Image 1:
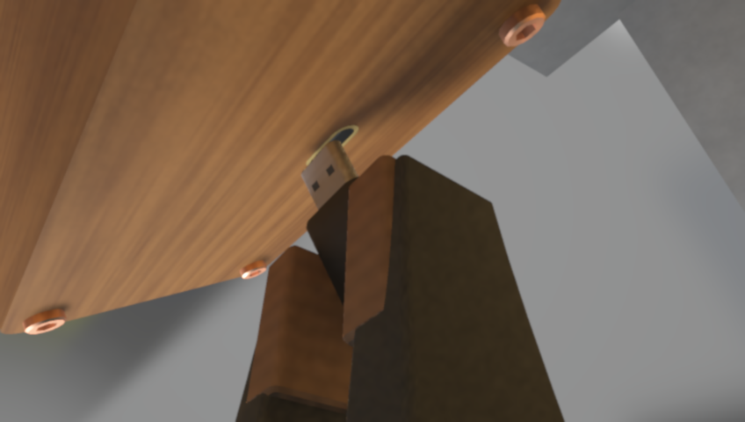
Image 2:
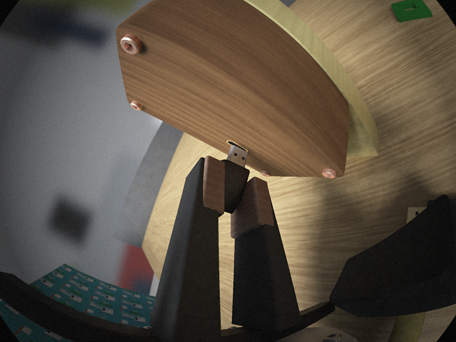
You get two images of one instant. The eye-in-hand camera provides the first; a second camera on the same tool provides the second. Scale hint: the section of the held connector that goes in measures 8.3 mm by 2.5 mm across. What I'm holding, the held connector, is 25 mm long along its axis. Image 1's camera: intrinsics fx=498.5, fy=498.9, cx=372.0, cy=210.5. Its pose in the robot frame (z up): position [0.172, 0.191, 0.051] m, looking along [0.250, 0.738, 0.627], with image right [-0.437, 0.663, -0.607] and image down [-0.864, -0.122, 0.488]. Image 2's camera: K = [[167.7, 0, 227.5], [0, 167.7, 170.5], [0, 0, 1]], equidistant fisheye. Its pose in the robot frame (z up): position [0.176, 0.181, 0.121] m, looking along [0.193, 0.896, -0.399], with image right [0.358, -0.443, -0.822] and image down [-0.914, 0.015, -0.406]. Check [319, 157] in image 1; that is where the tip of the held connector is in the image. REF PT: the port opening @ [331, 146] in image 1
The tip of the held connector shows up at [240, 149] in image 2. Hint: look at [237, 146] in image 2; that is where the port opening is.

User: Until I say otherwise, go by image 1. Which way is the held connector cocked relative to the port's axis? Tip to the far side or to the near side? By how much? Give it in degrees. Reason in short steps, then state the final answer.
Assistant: If it were straight, the held connector would be seen about 67° from end-on
It's seen about 64° from end-on
Its tail end leans 67 - 64 = 3° to the near side, so its tip points to the far side
Answer: Far side, 3 degrees

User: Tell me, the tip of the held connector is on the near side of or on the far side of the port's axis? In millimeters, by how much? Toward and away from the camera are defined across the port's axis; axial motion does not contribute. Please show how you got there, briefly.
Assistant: Image 1: tip at [319, 157], port at [331, 146]
Image 2: tip at [240, 149], port at [237, 146]
Let g be the gap along the axis, d the offset away from image 1's camera, and s the offset to the right in image 1
s ≈ -2.2 mm
In image 1 it looks 0.6 mm out along the axis: 0.92 g + 0.39 d + 0.01 s = 0.6
In image 2 it looks 1.5 mm across the axis (right is positive): -0.91 d + 0.41 s = 1.5
Solving: g = 1.8 mm, d = -2.6 mm
Answer: Near side, 2.6 mm
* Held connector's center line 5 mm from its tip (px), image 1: [335, 188]
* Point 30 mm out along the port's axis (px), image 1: [430, 343]
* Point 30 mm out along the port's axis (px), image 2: [210, 214]
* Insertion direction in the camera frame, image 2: [0.36, -0.91, 0.19]
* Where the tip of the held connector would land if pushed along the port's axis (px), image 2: [241, 145]
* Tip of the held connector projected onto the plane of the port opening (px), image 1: [314, 146]
